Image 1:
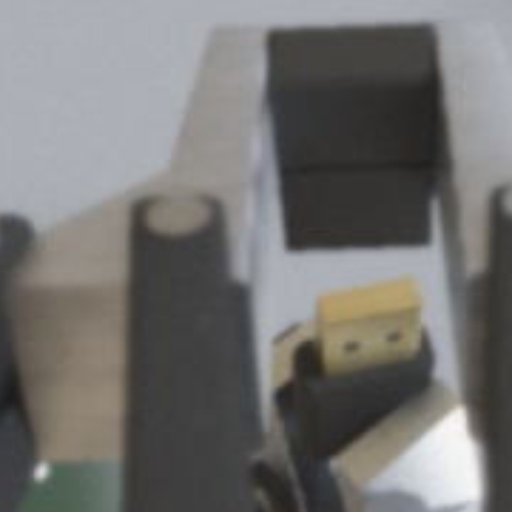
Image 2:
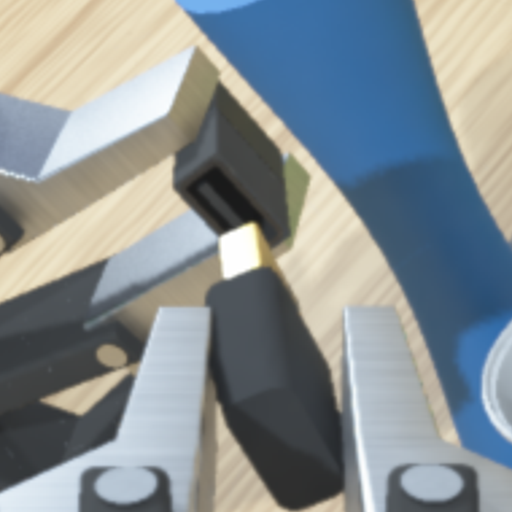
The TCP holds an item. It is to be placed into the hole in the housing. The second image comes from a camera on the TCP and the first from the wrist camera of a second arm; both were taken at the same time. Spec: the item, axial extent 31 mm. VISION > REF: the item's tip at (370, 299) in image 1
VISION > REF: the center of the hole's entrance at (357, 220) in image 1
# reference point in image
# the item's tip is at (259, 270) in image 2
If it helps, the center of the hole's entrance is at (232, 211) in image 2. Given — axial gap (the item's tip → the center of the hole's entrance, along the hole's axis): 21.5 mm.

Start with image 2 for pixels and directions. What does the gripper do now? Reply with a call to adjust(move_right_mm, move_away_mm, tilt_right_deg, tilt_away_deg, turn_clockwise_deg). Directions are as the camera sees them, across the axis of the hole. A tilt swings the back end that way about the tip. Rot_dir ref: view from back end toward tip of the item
adjust(-2.9, 3.6, -3, -3, -14)

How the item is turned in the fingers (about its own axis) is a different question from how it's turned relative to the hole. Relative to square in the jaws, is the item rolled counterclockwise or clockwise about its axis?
counterclockwise
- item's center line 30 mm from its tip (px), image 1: (357, 425)
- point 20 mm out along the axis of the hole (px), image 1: (361, 325)
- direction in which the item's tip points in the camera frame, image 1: [0.06, -0.65, -0.76]
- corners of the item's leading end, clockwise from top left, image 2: (218, 238), (255, 221), (299, 302), (264, 317)
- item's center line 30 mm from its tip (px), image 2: (285, 446)
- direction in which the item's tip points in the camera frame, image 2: [-0.09, -0.62, 0.78]
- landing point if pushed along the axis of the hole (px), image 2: (254, 184)
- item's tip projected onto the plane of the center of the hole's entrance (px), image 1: (367, 185)

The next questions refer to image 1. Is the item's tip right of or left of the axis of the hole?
right
